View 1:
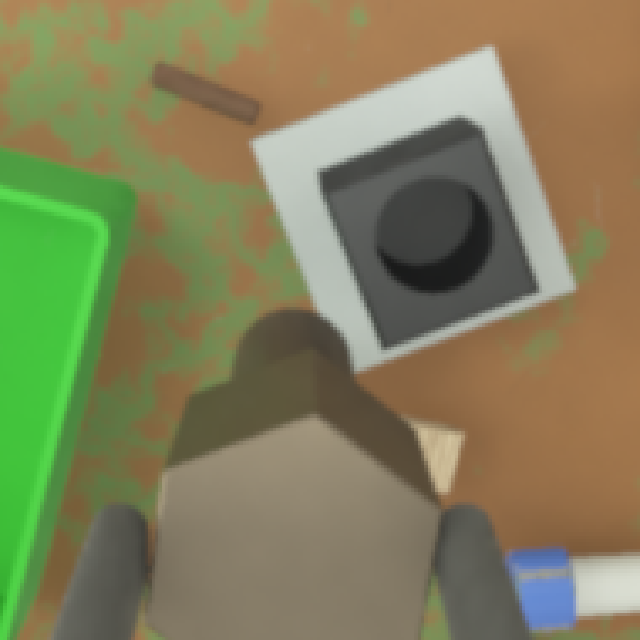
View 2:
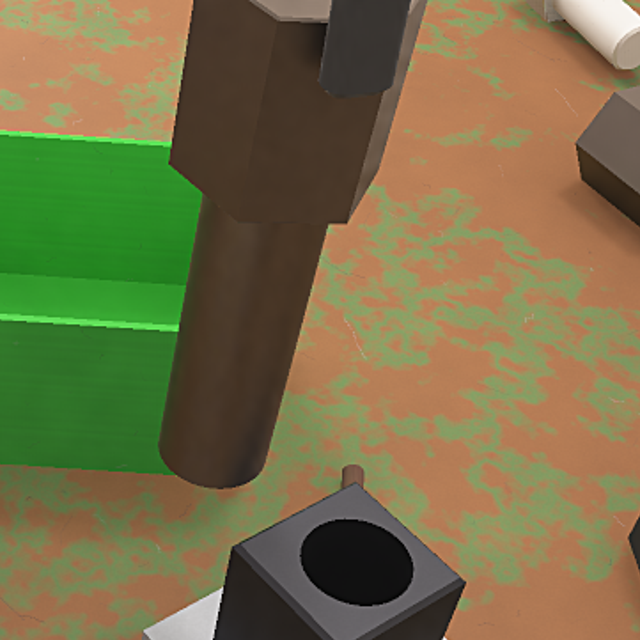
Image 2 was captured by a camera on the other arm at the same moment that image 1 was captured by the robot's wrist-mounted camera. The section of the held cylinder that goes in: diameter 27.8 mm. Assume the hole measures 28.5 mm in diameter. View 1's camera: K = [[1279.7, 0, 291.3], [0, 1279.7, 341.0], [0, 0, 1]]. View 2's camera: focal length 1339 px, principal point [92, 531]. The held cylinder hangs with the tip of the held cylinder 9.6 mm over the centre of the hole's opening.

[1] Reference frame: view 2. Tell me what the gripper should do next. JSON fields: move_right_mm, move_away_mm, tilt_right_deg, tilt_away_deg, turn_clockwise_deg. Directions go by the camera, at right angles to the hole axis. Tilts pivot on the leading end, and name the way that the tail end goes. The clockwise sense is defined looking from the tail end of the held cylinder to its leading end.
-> {"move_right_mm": 41.8, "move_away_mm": -15.5, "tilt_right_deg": -2, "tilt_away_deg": -1, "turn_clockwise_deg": 0}
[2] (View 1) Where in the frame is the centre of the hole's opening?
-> [434, 235]
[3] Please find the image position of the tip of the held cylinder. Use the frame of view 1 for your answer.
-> [292, 364]
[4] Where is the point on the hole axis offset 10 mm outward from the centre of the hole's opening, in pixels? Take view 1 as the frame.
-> [438, 242]
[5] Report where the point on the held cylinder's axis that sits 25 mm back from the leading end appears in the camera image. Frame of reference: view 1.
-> [292, 389]
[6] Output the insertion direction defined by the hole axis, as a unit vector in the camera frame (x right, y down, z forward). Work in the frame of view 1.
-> [0.00, -0.24, 0.97]
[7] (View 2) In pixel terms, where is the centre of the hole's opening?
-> [356, 561]
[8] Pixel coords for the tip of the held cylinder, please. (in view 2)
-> [210, 454]
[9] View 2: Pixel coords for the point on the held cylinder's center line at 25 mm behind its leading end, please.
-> [227, 382]
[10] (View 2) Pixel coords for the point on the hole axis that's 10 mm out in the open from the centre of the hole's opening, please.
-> [365, 535]
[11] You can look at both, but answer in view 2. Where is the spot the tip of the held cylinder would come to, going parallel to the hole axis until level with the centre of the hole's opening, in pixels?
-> [206, 480]
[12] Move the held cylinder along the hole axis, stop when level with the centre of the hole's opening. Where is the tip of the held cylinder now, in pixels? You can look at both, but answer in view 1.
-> [292, 353]
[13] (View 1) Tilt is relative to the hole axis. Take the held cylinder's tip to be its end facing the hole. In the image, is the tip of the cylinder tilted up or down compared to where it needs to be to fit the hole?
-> down
